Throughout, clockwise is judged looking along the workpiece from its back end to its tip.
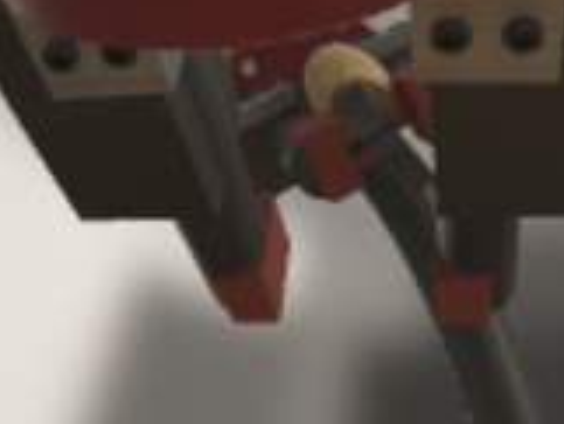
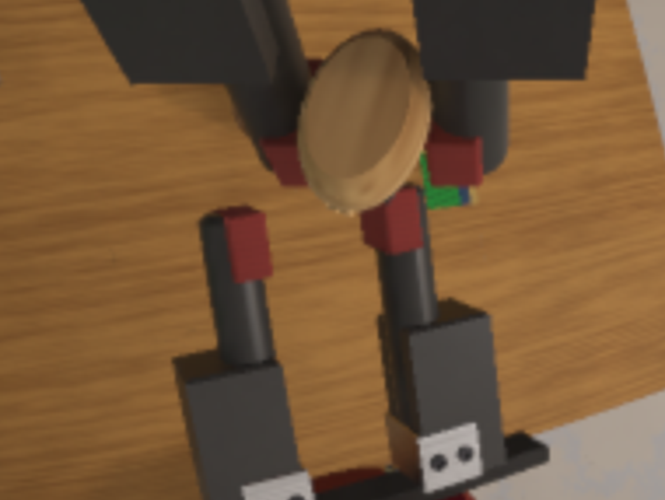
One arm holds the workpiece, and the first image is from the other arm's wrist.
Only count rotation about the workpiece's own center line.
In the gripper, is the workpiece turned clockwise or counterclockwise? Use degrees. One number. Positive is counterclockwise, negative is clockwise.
-16.4

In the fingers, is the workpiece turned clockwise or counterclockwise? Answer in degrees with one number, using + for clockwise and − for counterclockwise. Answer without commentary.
+16.4

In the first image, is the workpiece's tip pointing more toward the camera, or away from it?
Toward
